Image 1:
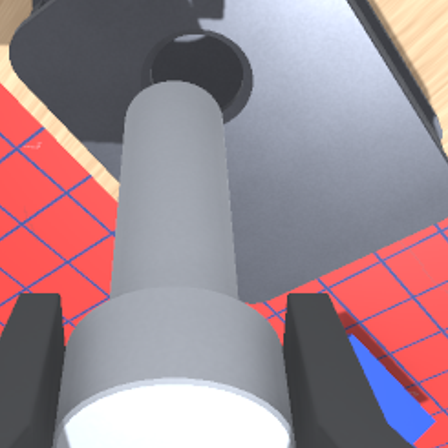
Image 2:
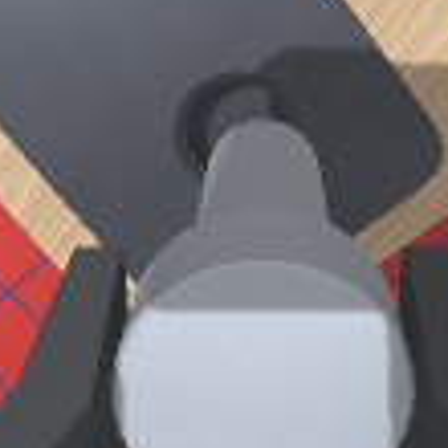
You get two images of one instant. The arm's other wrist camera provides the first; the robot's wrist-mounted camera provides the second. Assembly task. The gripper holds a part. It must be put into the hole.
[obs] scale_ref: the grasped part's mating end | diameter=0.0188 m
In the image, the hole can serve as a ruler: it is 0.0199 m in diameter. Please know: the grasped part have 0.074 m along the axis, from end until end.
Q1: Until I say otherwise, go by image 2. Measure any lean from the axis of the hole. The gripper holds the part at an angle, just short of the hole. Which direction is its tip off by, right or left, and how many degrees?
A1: Right, 3 degrees
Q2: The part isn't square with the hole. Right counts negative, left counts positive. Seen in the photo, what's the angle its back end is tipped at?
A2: 3°
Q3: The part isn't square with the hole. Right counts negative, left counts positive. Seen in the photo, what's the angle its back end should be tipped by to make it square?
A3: -3°
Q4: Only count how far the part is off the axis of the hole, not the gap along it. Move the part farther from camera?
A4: No
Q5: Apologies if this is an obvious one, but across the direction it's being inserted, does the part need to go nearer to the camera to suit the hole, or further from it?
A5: nearer
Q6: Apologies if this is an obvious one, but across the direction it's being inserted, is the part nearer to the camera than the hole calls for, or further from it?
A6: further
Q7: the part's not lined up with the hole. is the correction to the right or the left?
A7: to the left
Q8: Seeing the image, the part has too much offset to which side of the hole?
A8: The right
